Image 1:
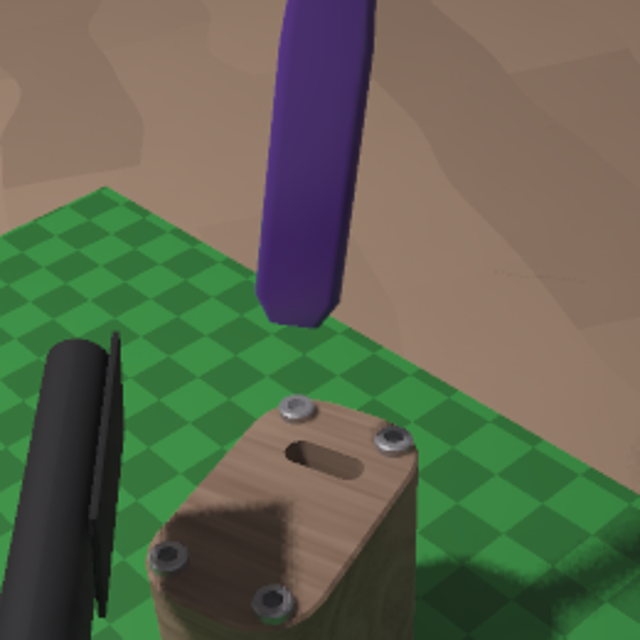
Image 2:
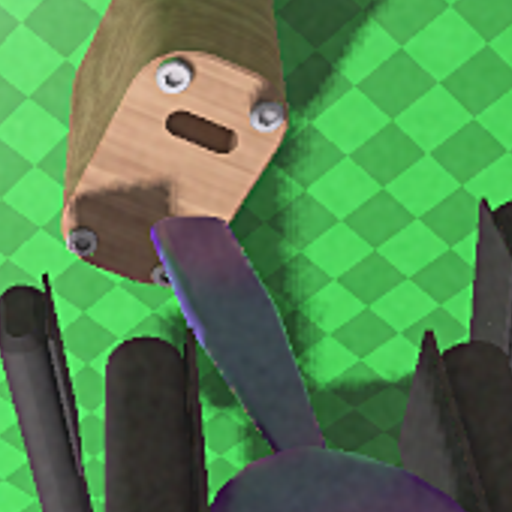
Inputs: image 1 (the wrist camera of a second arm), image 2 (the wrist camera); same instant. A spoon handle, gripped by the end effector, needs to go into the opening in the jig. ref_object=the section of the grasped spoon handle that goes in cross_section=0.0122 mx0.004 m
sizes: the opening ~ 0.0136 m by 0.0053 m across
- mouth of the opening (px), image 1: (324, 459)
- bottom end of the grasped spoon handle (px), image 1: (294, 323)
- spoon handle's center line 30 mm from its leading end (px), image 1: (318, 110)
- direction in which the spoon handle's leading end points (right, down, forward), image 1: [-0.07, 0.90, 0.42]
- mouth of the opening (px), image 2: (201, 132)
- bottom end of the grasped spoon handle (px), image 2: (185, 222)
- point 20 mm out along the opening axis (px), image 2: (205, 199)
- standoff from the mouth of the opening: 2.66 cm
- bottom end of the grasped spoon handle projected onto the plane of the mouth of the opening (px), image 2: (182, 131)
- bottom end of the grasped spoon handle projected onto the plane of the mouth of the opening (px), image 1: (302, 458)
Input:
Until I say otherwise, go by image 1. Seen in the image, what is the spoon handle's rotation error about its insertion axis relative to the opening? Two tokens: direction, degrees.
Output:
anticlockwise 24.2
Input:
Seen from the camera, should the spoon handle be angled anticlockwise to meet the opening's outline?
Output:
No
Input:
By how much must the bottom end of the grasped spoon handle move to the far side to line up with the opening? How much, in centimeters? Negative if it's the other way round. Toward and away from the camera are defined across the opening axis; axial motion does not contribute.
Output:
-0.06
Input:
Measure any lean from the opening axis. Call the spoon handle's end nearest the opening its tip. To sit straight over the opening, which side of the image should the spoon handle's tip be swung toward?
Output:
Right
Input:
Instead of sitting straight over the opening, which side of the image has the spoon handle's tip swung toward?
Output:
Left
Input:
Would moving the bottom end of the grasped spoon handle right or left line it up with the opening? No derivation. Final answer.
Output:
right
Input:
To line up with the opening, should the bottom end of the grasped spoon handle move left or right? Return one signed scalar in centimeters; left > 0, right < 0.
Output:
-0.33
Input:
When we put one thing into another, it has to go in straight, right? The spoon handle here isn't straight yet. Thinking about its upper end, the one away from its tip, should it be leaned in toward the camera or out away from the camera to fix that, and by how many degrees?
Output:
In toward the camera, 16.2 degrees.
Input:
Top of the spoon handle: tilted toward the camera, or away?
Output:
Away
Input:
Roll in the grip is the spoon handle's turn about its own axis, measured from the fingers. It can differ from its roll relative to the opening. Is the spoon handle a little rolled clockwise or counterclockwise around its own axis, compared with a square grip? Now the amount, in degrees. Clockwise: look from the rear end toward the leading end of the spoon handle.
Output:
counterclockwise, 1.6 deg
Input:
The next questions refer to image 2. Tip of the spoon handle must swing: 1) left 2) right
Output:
2
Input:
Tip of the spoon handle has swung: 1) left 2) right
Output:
1
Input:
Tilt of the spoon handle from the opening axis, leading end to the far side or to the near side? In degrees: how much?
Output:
far side, 16.5 deg
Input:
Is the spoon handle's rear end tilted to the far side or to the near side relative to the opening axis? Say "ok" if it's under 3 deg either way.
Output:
near side
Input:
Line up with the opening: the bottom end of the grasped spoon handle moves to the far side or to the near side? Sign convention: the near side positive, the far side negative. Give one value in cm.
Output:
-0.05
